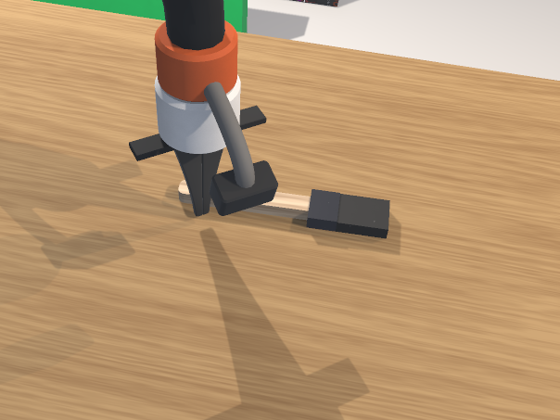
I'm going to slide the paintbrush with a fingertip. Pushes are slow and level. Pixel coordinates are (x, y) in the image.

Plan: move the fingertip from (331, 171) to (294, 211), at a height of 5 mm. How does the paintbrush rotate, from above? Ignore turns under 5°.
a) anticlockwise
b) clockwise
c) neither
c
